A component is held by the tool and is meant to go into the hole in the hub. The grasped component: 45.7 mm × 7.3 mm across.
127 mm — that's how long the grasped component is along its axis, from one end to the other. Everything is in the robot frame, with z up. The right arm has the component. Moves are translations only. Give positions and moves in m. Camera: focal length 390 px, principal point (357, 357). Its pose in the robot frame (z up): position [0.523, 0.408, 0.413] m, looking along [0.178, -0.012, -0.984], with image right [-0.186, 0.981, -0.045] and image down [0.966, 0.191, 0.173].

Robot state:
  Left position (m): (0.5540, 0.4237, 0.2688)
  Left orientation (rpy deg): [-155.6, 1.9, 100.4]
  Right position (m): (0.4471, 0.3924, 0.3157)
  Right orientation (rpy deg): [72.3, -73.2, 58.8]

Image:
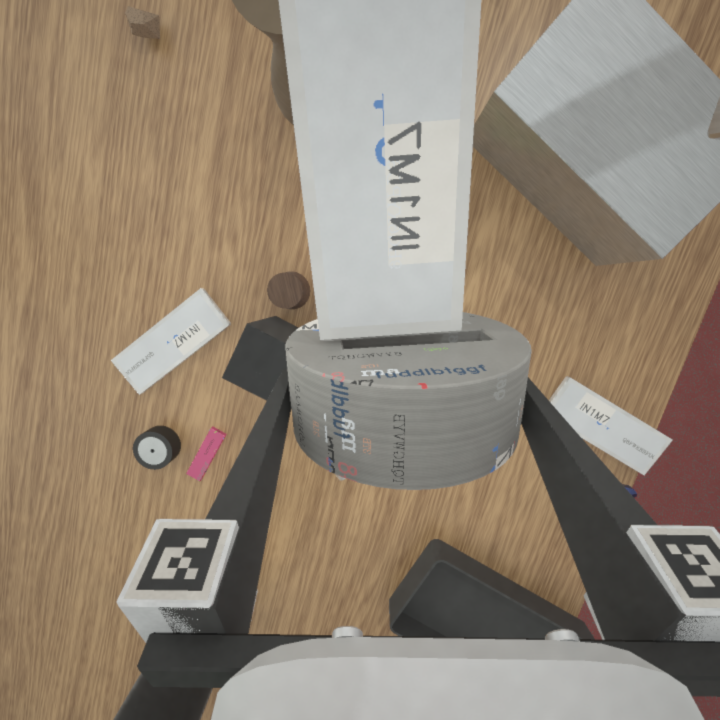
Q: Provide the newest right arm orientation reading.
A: [72.3, -73.2, 58.8]
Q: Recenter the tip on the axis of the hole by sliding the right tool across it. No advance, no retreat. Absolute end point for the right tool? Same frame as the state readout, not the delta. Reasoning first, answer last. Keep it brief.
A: Now at (0.4471, 0.3924, 0.3157)
Move by (-0.0022, 0.0088, -0.0019)
x: 0.4471 - 0.0022 = 0.4449
y: 0.3924 + 0.0088 = 0.4012
z: 0.3157 - 0.0019 = 0.3138
So: (0.4449, 0.4012, 0.3138)
